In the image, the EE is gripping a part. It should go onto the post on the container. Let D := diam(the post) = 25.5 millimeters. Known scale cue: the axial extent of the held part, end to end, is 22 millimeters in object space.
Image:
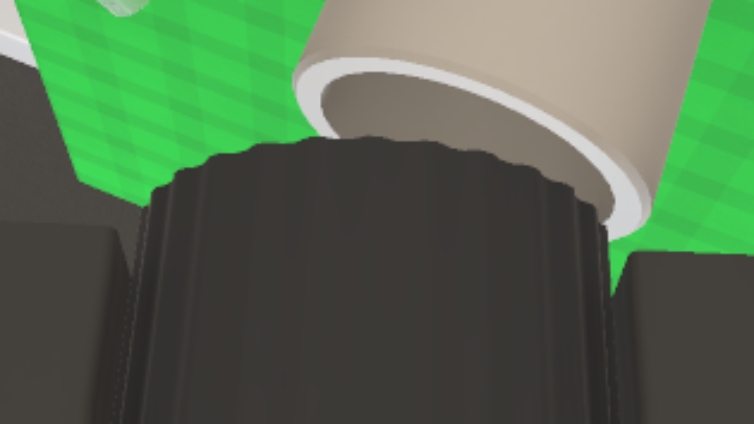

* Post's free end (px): [463, 155]
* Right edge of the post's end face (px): [636, 226]
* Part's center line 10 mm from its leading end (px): [367, 394]
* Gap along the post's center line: 6.8 mm
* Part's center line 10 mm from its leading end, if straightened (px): [315, 386]
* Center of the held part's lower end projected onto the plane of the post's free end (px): [407, 149]
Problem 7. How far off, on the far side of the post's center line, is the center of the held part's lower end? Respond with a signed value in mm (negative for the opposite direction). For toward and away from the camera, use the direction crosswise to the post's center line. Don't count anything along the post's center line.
3.0
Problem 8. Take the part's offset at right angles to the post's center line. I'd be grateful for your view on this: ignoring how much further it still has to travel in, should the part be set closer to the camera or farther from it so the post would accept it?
closer
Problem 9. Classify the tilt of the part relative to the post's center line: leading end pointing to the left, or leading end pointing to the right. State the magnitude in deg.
Left, 19°
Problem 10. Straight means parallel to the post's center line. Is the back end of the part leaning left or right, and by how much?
Right, 19°
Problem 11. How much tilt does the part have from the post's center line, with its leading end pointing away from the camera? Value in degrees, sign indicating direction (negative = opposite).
6
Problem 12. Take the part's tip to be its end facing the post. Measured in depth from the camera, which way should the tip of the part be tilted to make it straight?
Toward the camera
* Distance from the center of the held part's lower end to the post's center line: 4.7 mm
